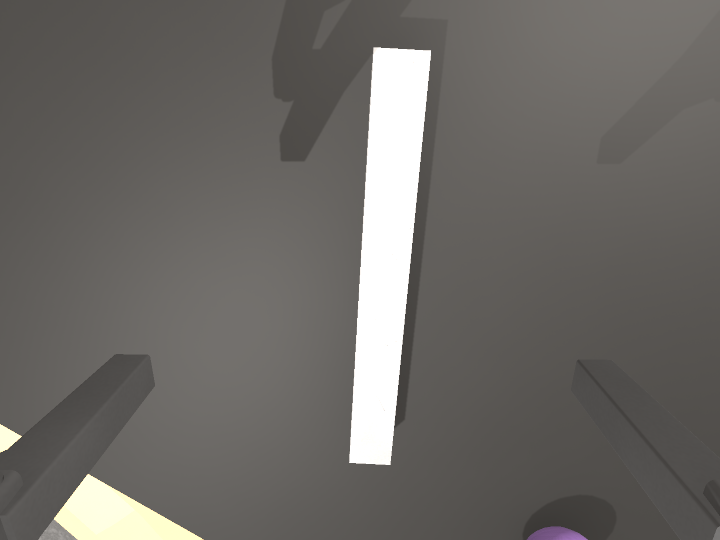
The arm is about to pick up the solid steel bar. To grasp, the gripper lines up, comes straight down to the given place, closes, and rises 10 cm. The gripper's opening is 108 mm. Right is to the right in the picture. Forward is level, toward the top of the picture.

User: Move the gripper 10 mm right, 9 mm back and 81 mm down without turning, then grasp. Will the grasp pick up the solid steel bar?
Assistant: Yes
